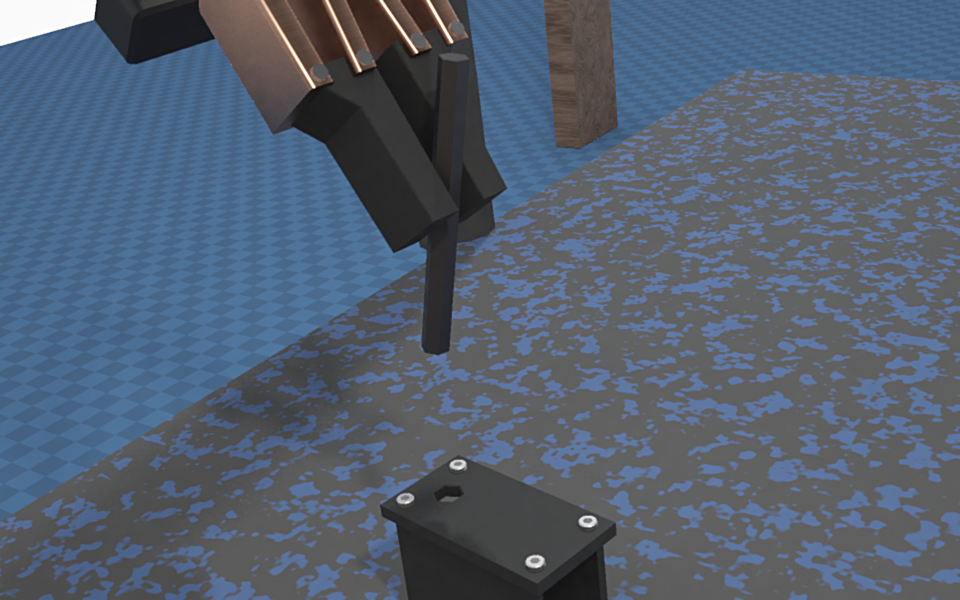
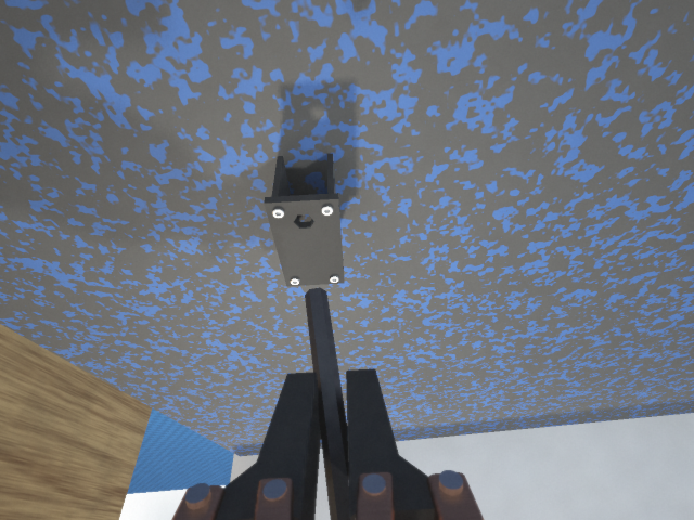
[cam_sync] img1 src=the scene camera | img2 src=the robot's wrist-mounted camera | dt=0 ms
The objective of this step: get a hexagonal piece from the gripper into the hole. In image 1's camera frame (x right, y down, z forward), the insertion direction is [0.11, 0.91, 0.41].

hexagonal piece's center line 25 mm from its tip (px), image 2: (324, 356)
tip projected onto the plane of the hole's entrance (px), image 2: (316, 214)
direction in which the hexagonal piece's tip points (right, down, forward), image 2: [-0.16, -0.83, 0.53]
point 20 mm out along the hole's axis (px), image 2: (302, 253)
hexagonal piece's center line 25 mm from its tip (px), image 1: (440, 269)
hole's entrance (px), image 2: (304, 221)
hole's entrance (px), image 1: (448, 492)
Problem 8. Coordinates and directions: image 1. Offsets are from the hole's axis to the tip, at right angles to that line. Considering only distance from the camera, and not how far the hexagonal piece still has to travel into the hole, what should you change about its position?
Move it closer to the camera
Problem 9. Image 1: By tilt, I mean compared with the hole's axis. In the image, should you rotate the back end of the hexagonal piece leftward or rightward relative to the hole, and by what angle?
Leftward, 10°
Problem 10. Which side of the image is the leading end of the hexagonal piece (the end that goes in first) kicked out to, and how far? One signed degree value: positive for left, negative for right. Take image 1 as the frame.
10°
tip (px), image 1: (435, 348)
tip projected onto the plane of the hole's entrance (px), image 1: (453, 478)
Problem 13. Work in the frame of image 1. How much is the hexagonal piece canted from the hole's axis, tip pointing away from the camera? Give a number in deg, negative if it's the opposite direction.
+2
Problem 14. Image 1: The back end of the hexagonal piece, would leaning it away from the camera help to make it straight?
Yes
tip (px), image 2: (315, 292)
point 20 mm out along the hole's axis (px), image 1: (440, 435)
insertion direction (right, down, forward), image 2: [-0.04, -0.76, 0.65]
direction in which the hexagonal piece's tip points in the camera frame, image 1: [-0.07, 0.90, 0.42]
